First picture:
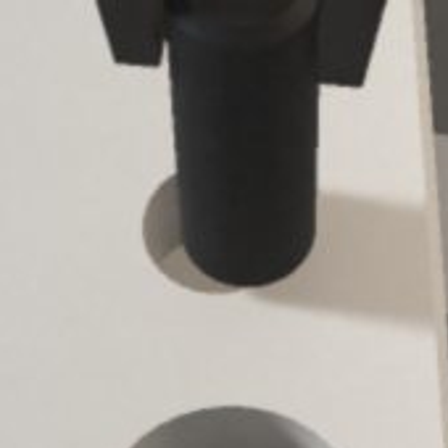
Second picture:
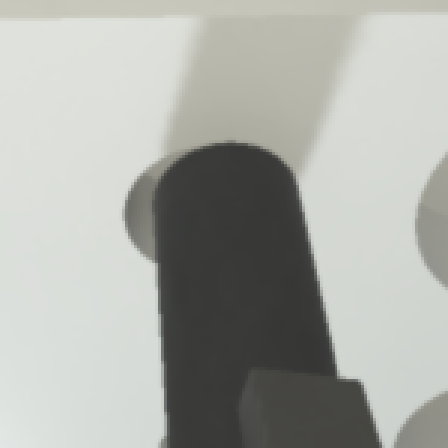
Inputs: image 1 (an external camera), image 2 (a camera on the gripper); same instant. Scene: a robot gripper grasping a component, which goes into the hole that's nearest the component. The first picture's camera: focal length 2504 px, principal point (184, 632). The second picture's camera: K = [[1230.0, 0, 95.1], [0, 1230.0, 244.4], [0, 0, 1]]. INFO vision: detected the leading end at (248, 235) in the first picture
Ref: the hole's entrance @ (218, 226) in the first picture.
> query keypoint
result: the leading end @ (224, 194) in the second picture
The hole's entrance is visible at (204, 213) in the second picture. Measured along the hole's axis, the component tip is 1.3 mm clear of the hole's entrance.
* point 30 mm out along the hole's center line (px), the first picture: (213, 110)
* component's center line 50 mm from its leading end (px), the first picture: (243, 30)
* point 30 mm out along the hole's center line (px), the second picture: (222, 370)
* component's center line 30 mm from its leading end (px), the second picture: (246, 352)
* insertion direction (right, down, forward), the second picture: [0.00, -0.63, 0.78]
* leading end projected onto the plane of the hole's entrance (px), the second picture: (223, 188)
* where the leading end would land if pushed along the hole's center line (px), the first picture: (248, 239)
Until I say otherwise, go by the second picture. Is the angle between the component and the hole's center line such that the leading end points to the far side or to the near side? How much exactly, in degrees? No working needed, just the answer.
0 deg
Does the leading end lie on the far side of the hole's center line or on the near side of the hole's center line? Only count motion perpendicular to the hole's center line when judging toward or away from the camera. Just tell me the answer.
near side
